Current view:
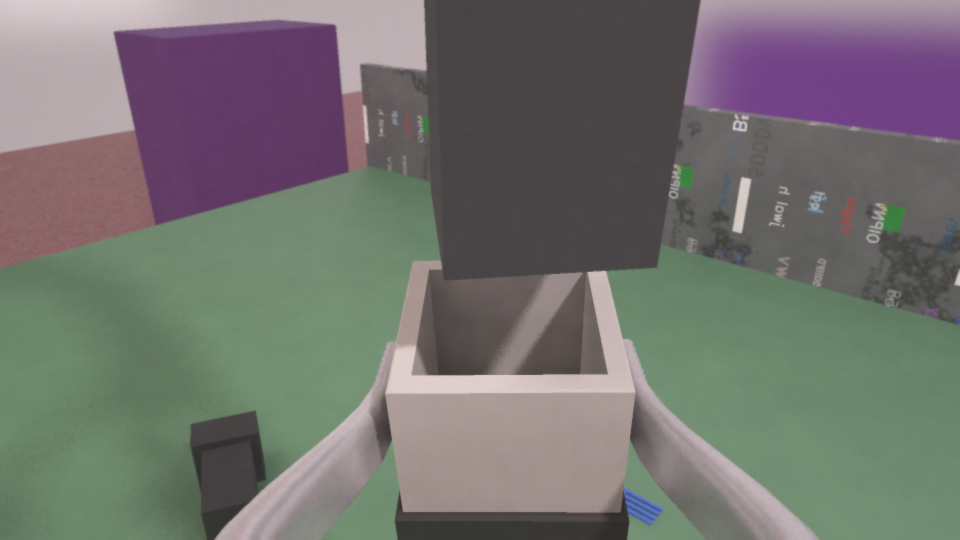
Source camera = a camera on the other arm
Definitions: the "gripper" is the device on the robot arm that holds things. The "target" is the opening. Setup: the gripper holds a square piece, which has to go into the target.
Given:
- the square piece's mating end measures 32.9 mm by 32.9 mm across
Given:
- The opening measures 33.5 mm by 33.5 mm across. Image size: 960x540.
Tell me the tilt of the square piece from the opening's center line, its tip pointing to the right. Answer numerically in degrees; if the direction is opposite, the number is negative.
-2

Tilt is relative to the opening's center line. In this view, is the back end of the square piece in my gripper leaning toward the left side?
No

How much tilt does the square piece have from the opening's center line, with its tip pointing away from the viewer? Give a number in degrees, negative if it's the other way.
-2

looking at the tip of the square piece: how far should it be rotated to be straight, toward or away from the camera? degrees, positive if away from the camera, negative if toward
+2°

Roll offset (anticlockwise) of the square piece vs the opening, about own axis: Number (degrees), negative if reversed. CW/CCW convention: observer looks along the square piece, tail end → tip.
9

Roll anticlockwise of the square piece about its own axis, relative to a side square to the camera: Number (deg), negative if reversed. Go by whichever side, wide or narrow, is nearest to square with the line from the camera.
12

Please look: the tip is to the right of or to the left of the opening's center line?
Right

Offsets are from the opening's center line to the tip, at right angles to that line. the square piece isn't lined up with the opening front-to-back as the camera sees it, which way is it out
forward, toward the camera

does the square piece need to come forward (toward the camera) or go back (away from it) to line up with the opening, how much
back, 1.2 mm

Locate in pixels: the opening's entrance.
(508, 315)

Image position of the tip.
(531, 225)

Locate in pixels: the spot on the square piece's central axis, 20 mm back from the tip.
(537, 111)

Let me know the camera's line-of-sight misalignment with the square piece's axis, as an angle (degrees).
63°

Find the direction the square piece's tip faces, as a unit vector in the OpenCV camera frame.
[0.00, 0.86, 0.51]

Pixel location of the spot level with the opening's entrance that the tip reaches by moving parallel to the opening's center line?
(530, 319)
